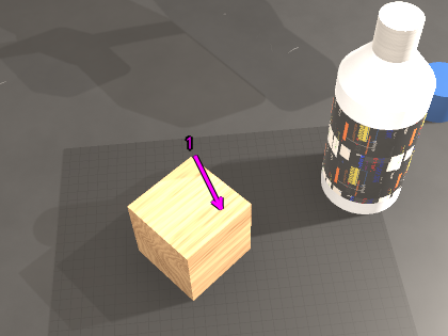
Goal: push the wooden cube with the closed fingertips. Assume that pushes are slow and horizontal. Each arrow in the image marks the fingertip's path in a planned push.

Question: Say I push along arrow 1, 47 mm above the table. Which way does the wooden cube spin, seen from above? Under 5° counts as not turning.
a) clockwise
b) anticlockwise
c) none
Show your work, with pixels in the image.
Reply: The push goes from (195, 156) to (220, 207).
In the image, it goes mostly down.
The center of mass is at (192, 228). Projected to the push's height, it's at (190, 216).
The push's line passes right of the center of mass.
Pushing down, right of the center of mass, turns it clockwise.
Answer: a
